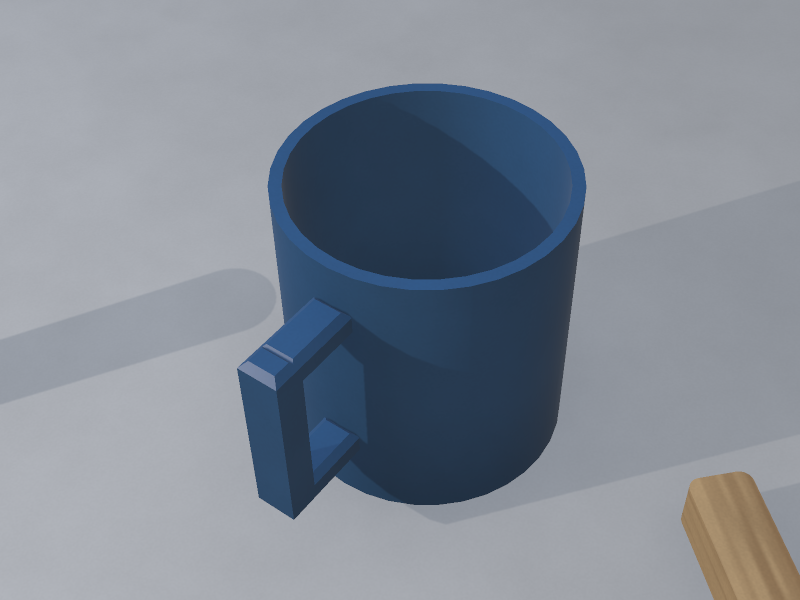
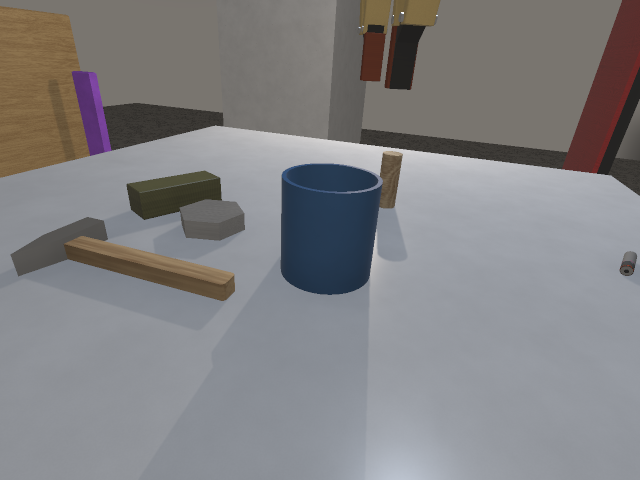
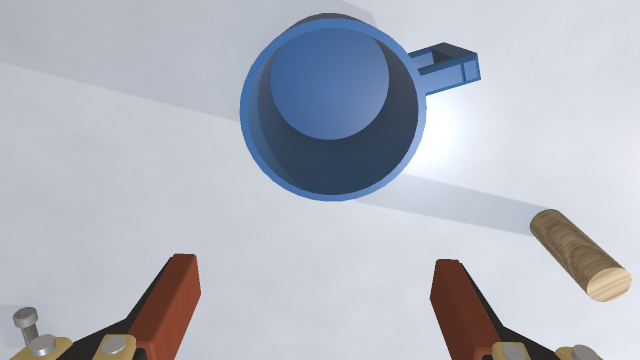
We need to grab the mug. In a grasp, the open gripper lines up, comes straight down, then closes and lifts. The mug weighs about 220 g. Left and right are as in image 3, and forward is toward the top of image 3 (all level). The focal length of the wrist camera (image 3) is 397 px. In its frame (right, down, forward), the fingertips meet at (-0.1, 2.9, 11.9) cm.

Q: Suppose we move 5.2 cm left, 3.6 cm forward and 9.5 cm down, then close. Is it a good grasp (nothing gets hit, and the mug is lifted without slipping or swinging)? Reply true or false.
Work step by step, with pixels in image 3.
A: Open fingertips: (137, 89) and (283, 92)
Their height above the table: 6.1 cm
Way in: clear.
The fingers overlap it by 2.5 cm from their tips.
Width at the pads: 0.4 cm
Once gripped, the pads press on it head-on.
Weight: about 220 g
Center of mass: (341, 91), 4.4 cm horizontally from the middle of where it's gripped
The pads can hold that.
Answer: true

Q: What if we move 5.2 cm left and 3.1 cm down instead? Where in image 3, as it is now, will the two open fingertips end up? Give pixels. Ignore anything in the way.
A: (84, 221) and (272, 225)

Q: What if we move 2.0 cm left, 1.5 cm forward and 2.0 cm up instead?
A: (85, 274) and (377, 280)

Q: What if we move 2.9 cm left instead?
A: (103, 274) and (336, 279)

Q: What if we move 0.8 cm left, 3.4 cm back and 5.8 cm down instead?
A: (226, 256) and (376, 259)

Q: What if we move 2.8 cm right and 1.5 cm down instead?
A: (295, 247) and (504, 251)

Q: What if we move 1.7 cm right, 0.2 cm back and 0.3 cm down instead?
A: (257, 273) and (483, 277)

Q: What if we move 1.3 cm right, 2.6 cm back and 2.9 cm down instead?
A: (261, 281) and (439, 285)
